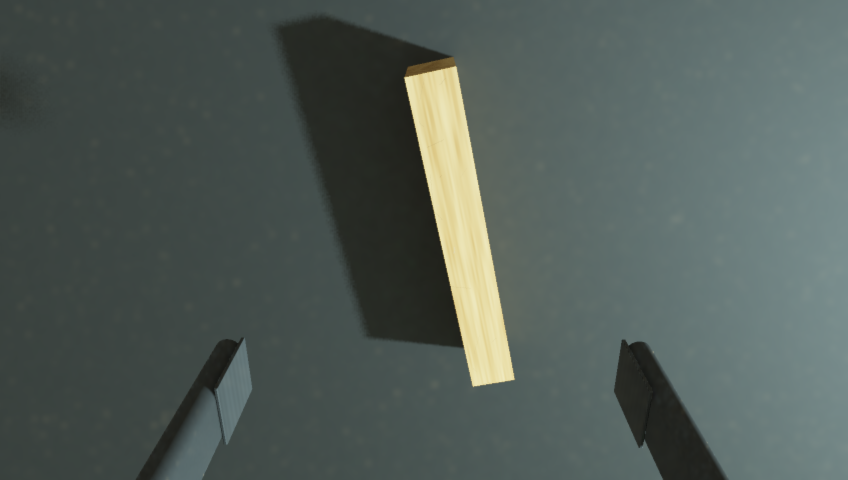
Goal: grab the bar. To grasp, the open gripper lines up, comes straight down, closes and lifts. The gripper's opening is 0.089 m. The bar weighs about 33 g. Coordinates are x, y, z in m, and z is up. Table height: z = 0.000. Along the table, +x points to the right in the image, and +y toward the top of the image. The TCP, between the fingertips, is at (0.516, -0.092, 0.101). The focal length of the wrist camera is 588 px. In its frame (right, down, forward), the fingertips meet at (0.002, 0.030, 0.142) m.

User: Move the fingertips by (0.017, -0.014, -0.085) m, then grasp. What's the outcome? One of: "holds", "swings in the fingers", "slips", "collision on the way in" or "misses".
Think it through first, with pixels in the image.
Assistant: Open fingertips: (360, 263) and (593, 264)
Their height above the table: 0.016 m
Way in: clear.
The fingers overlap it by 0.010 m from their tips.
Width at the pads: 0.019 m
Once gripped, the pads press on it head-on.
Weight: about 33 g
Center of mass: (463, 230), 0.013 m horizontally from the middle of where it's gripped
The pads can hold that.
Answer: holds

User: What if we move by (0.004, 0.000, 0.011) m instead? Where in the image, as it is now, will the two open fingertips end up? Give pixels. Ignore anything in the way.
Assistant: (252, 392) and (650, 395)

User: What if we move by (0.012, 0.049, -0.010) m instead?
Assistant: (289, 154) and (689, 154)

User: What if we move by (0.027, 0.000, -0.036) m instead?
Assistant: (374, 292) and (675, 294)

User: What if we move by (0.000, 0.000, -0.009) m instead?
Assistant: (259, 342) and (607, 343)
